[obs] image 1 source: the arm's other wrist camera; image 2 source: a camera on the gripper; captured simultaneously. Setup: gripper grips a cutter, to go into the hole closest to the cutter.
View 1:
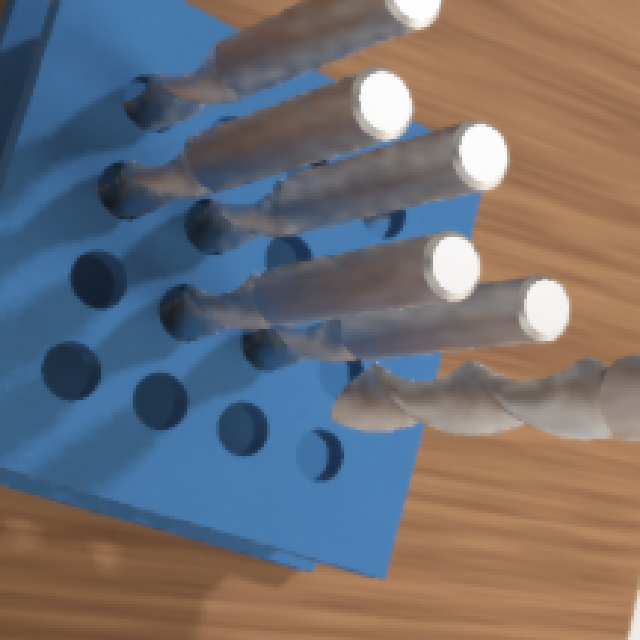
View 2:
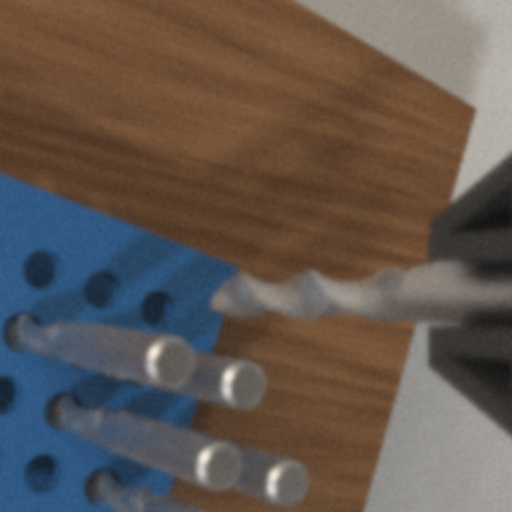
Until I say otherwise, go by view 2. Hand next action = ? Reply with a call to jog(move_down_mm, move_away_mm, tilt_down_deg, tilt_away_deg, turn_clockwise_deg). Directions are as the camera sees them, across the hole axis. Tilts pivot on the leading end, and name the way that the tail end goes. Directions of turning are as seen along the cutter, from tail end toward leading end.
jog(1.0, 0.0, 2, -2, 0)
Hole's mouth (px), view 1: x=160, y=401
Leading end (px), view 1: x=354, y=397
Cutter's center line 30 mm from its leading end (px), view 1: x=569, y=397
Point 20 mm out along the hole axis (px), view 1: x=251, y=394
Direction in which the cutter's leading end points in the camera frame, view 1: [-0.62, -0.03, 0.78]
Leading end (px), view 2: x=226, y=293
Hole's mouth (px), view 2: x=102, y=290
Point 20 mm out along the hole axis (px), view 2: x=159, y=295
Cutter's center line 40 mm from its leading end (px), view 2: x=443, y=294
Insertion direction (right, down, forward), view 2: [-0.60, -0.07, 0.80]
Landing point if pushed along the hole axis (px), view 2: x=103, y=284
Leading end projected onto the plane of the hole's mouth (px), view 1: x=159, y=410
